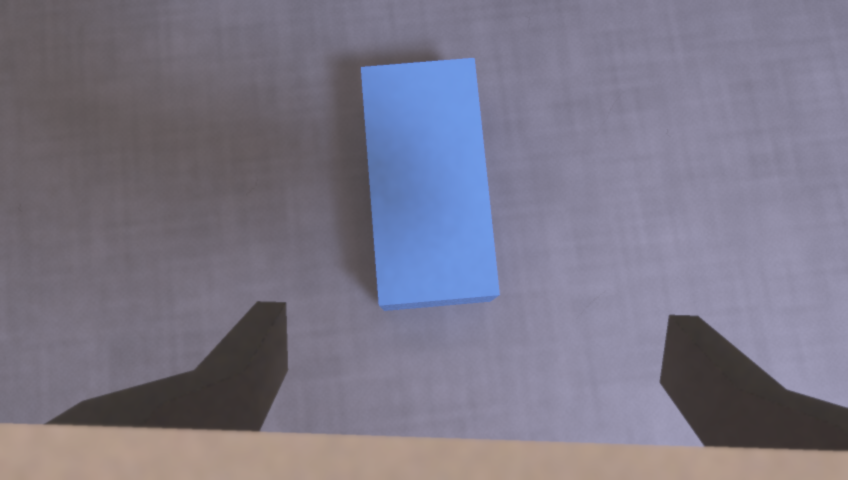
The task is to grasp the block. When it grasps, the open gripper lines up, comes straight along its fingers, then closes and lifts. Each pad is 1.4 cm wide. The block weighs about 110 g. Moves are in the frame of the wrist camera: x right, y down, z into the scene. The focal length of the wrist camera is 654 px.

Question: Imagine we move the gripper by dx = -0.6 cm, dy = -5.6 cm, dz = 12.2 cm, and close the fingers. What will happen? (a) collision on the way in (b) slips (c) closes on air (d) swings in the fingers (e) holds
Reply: e

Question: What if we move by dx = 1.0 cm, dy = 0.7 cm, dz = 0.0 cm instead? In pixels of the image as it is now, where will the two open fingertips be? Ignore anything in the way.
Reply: (340, 374) and (717, 386)

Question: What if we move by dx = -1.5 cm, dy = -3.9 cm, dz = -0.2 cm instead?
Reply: (207, 133) and (590, 145)

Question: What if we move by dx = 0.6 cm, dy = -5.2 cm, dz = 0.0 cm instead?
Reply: (320, 67) and (697, 79)
